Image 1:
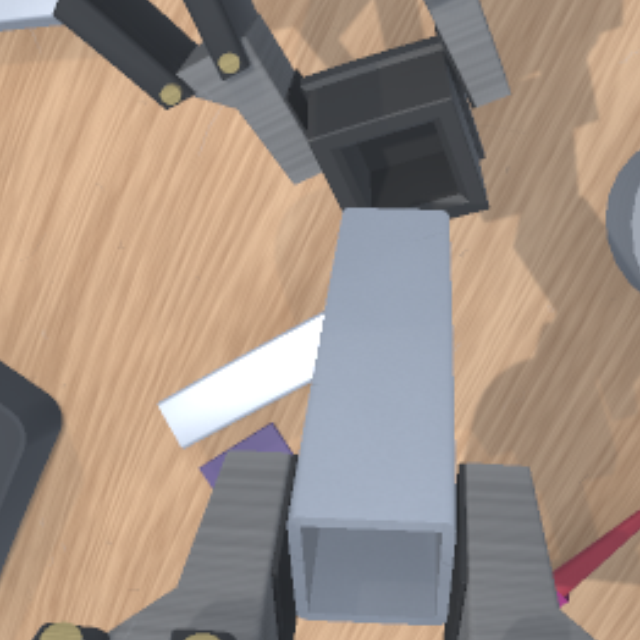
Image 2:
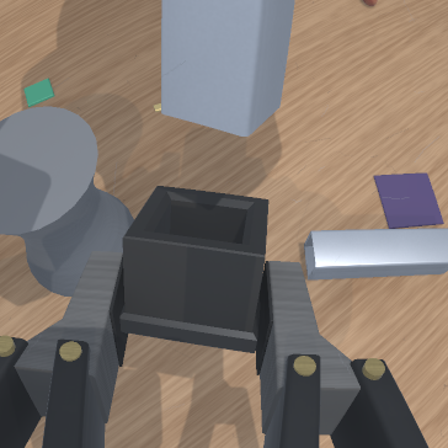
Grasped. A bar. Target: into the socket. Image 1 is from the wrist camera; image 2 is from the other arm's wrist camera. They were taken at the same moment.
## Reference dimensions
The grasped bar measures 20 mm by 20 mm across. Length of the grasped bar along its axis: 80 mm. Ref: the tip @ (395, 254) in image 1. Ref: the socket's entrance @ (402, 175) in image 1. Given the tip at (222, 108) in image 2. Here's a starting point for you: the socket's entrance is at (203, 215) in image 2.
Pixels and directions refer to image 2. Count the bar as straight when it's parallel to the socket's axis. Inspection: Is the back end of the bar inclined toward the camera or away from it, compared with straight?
The back end is inclined 12° toward the camera.
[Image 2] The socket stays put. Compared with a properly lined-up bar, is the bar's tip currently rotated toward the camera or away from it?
The tip is rotated 12° away from the camera.
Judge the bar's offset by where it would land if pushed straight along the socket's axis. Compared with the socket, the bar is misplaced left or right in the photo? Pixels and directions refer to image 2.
Right
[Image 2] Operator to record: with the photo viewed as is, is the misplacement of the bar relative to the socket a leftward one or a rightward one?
Rightward
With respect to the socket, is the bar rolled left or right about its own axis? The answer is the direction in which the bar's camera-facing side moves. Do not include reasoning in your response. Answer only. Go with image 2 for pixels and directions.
Left
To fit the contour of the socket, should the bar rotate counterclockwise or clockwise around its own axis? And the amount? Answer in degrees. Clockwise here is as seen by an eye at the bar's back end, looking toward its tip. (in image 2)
Counterclockwise, 19 degrees
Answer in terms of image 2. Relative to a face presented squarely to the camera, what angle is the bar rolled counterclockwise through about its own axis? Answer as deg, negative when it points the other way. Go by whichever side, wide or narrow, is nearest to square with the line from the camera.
-24
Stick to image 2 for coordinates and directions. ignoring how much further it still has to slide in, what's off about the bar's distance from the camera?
it's too close
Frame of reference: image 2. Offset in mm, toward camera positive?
2 mm
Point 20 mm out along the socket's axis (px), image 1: (407, 233)
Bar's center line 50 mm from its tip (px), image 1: (383, 419)
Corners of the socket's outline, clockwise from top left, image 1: (340, 152), (434, 125), (460, 198), (372, 222)
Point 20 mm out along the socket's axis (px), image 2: (209, 135)
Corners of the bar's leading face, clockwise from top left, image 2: (158, 113), (203, 84), (281, 105), (246, 138)
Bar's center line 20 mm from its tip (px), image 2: (229, 19)
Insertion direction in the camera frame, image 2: [-0.05, 0.82, 0.57]
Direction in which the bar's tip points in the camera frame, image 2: [-0.03, 0.68, 0.73]
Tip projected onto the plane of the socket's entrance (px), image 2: (213, 218)
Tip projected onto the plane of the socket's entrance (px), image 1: (388, 174)
